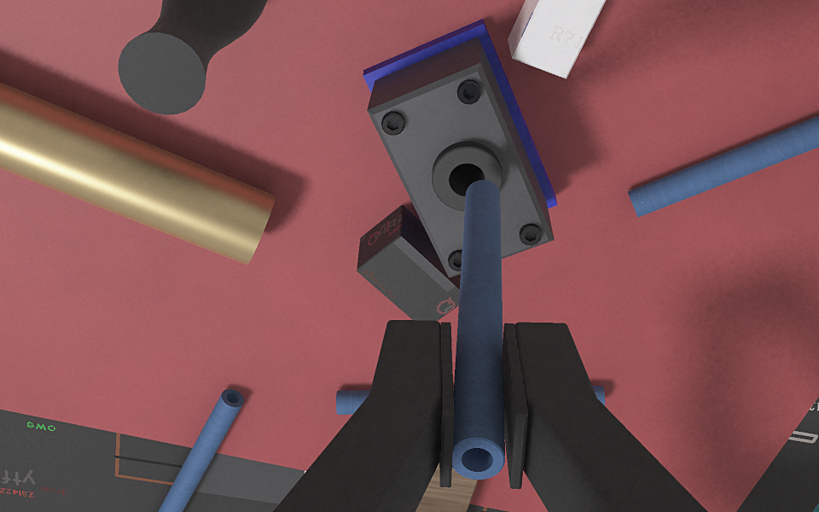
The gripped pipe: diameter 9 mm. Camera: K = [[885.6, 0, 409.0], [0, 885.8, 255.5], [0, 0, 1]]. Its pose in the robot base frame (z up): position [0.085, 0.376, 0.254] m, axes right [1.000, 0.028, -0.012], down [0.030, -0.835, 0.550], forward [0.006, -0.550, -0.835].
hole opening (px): [467, 180]
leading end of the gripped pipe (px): [482, 195]
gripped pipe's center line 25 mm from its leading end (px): [481, 241]
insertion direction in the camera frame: [0.05, -0.48, 0.88]
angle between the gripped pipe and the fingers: 4°
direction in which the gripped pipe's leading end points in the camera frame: [0.08, -0.49, 0.87]
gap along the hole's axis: 13.0 mm
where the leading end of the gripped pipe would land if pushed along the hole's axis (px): [481, 175]
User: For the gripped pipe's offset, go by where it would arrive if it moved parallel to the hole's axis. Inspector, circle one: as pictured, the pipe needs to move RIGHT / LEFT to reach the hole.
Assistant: Left
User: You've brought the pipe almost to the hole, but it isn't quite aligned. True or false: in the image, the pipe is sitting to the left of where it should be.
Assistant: False
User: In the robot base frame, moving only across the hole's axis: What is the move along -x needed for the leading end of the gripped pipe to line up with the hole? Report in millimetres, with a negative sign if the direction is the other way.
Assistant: 3.9
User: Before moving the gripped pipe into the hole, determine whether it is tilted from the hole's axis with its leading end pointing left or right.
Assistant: right
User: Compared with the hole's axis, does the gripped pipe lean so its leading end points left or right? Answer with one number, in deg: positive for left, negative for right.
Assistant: -2
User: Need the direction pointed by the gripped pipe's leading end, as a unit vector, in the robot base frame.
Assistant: [0.07, -0.07, -1.00]
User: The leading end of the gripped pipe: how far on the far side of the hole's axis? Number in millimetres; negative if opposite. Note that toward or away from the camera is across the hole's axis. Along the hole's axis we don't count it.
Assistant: -1.1
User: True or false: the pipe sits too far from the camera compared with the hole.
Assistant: False
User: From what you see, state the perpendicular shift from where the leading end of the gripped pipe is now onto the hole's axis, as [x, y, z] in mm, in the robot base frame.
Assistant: [-3.9, -1.6, 0.0]
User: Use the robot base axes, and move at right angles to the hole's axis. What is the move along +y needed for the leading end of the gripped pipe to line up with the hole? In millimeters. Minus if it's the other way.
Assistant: -1.6
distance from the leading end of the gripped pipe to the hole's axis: 4.2 mm
